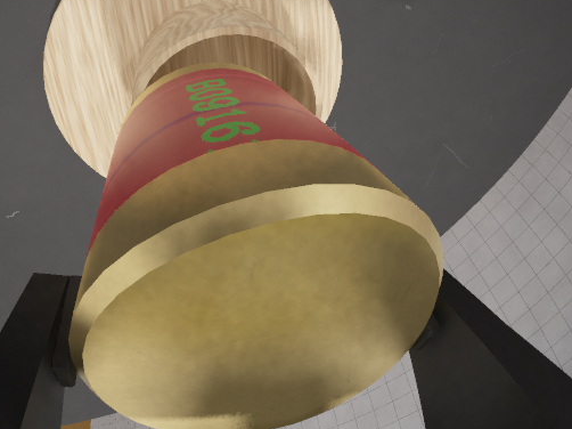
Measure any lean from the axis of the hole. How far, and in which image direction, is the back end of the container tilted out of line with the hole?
3.5° to the right
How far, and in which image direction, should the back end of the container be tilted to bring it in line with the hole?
3.5° to the left
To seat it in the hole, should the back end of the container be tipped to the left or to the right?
left
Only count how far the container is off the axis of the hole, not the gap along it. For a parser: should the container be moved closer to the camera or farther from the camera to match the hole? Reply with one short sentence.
It should be moved closer to the camera.
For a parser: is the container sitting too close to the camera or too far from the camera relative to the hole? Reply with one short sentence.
It is too far from the camera.
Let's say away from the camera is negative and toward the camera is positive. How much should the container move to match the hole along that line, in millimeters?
+3 mm
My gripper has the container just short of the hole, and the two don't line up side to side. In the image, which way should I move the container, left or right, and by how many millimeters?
Right, 7 mm
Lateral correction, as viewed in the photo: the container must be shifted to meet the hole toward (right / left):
Right
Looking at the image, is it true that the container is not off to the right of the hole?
Yes
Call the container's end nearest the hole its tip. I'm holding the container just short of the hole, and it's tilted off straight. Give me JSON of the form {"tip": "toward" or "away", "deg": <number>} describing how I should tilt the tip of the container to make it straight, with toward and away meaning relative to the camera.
{"tip": "toward", "deg": 10.8}
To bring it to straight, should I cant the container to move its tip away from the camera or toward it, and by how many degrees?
Tip toward the camera, 10.8°
